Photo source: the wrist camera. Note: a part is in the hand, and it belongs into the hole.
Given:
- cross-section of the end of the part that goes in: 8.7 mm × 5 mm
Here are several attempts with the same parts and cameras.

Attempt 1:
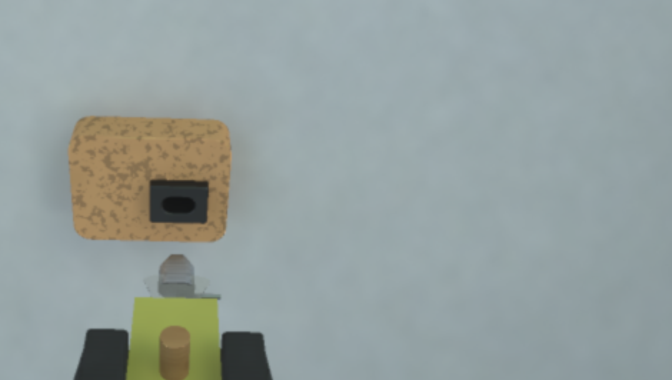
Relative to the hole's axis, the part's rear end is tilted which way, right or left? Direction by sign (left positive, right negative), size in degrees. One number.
0
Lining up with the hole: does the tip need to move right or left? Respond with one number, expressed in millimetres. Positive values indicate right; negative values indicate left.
0.0
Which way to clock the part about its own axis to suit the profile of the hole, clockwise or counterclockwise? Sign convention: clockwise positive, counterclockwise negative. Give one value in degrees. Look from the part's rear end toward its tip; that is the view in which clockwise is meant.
0
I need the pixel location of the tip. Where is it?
(177, 258)
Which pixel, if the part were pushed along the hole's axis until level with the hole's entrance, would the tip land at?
(178, 206)

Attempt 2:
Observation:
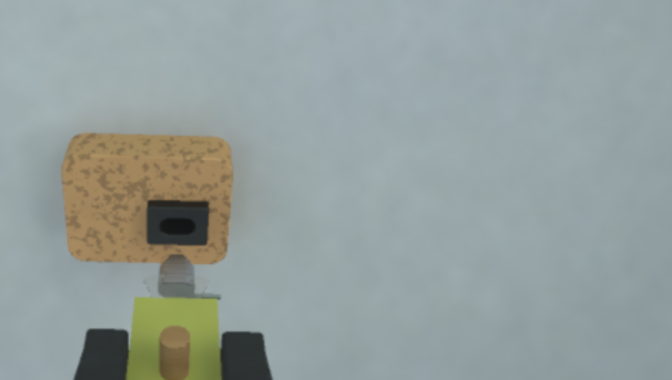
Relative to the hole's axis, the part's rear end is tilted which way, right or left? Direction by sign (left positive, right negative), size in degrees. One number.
0
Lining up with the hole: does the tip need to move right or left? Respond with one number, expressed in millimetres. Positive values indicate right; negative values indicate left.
-0.1
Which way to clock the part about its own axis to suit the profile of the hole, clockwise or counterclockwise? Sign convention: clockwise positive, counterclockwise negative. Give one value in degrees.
0
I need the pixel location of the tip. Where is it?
(177, 258)
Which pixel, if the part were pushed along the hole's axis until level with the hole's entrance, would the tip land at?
(178, 227)

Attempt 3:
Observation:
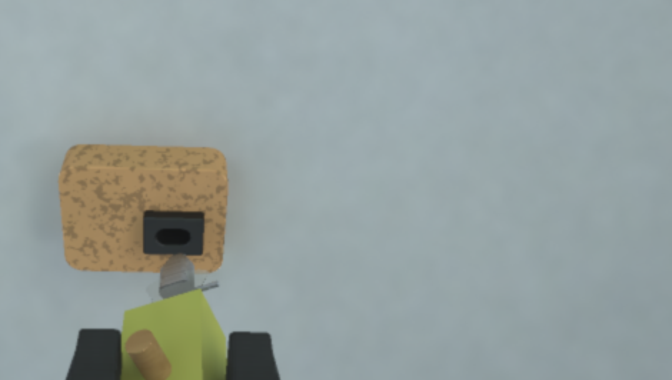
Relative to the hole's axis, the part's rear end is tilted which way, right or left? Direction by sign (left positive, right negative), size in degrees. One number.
0
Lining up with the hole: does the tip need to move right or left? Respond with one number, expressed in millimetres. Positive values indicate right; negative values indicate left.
-1.2
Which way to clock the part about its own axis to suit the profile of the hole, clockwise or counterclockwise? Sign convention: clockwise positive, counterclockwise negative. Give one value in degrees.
+23
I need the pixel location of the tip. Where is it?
(177, 258)
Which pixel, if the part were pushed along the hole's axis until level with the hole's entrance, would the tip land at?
(178, 228)

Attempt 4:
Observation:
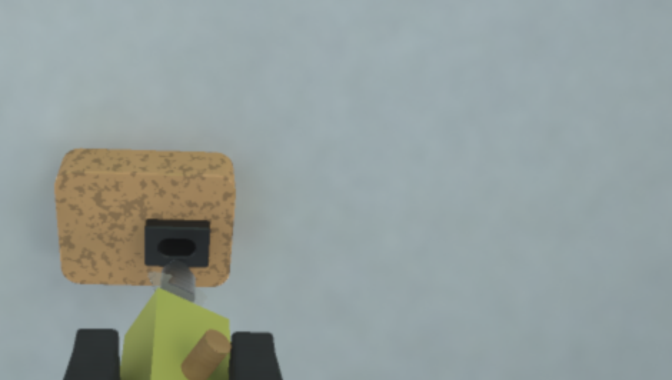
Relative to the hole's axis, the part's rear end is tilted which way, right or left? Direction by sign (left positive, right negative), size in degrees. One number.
0
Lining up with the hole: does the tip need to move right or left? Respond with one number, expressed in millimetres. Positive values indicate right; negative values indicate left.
-0.6
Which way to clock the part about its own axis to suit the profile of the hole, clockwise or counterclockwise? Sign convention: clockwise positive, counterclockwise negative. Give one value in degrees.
-28
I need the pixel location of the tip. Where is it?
(178, 264)
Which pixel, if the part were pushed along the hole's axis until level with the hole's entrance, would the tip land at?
(178, 260)

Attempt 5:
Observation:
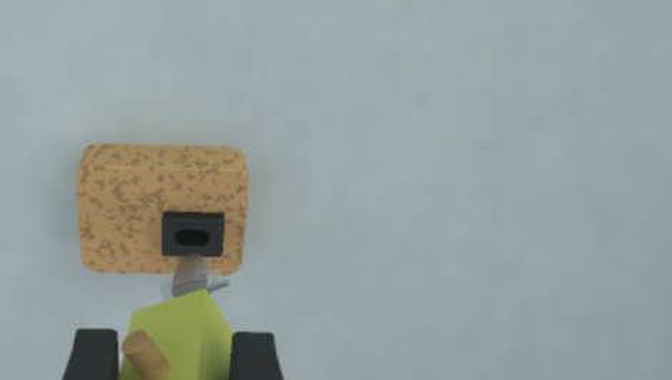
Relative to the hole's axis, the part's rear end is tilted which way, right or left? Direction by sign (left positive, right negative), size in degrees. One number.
+4
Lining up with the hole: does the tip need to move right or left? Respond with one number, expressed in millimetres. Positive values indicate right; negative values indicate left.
+0.1
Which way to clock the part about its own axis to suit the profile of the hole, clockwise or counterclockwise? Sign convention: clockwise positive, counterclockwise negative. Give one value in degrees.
+29
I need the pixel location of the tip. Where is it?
(192, 257)
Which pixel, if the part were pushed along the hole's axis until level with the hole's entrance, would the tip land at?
(192, 234)

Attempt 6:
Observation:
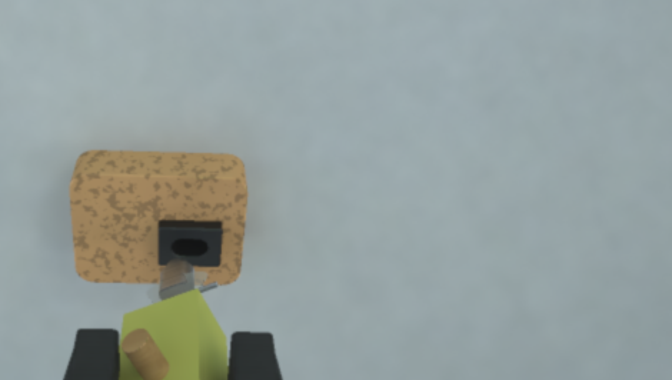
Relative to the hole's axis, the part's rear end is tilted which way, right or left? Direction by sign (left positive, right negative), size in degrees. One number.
0
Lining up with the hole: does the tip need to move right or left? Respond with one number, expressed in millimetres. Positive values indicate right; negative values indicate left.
+3.1
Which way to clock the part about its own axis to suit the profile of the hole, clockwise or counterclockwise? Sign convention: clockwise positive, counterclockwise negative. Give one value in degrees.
+26
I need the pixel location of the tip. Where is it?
(177, 261)
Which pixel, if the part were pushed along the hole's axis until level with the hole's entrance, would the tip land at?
(177, 250)

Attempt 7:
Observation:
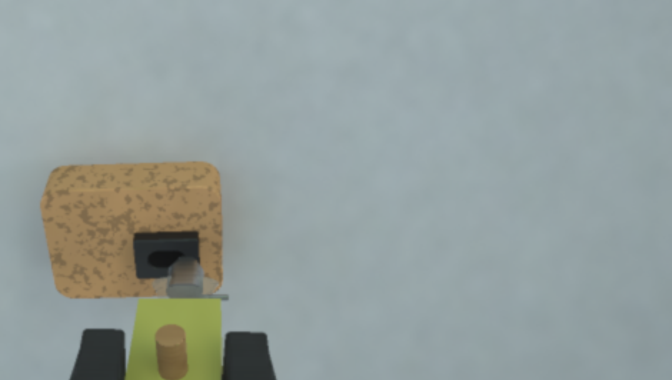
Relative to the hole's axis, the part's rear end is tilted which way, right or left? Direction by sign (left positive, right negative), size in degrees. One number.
+3
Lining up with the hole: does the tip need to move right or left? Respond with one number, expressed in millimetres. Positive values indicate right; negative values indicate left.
-5.0
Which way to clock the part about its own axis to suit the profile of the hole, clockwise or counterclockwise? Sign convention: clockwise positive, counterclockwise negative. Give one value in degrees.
+1
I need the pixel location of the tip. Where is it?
(186, 260)
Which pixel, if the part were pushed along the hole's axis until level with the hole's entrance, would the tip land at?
(186, 259)

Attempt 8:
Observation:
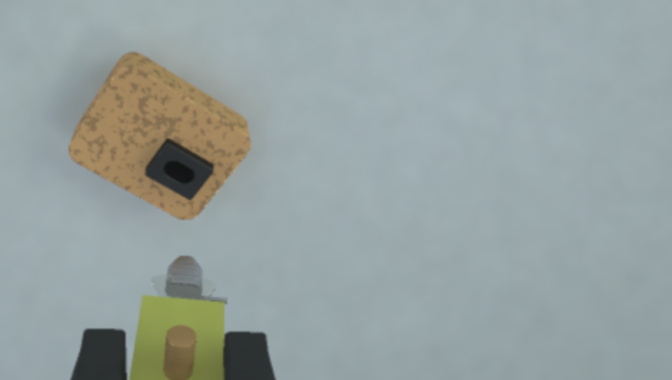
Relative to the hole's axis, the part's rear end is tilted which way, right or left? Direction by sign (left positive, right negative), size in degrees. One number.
+2
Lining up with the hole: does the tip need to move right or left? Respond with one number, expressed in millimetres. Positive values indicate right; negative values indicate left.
-2.7
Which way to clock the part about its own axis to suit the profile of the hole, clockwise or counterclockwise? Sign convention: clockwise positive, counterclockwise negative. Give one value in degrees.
+29
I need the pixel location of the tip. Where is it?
(186, 259)
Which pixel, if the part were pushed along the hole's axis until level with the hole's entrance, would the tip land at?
(187, 192)
